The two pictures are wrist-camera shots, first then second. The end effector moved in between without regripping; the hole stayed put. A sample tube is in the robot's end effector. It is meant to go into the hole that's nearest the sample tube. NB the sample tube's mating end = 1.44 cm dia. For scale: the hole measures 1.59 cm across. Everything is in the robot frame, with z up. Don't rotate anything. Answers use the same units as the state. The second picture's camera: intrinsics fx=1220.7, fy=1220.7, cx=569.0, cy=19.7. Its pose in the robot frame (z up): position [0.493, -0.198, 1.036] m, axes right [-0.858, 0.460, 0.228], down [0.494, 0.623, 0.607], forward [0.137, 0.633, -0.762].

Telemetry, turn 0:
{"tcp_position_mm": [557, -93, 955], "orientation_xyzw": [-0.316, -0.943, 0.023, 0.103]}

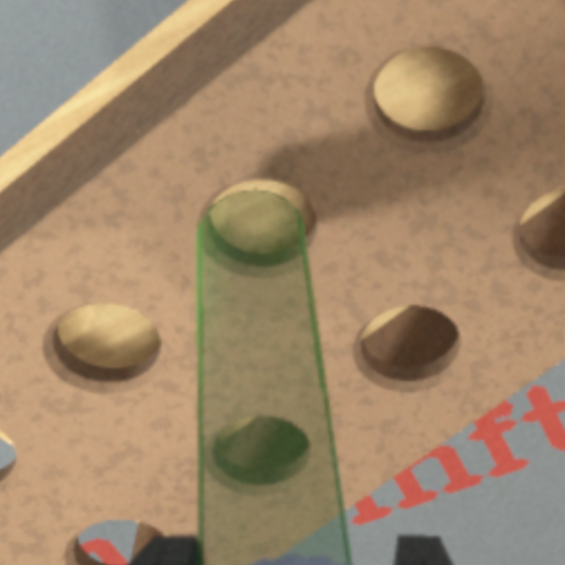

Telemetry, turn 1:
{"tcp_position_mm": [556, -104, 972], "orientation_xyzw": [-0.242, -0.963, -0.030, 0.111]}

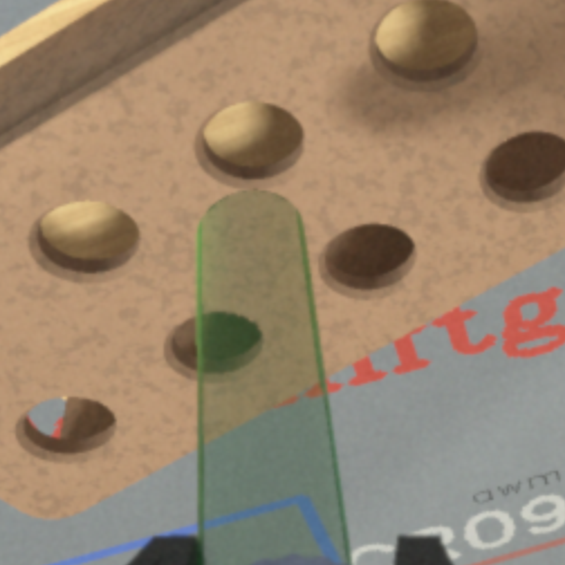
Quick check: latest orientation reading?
[-0.242, -0.963, -0.030, 0.111]
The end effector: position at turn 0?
[557, -93, 955]
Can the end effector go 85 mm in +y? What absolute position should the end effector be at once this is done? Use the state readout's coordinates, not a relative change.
[556, -19, 972]
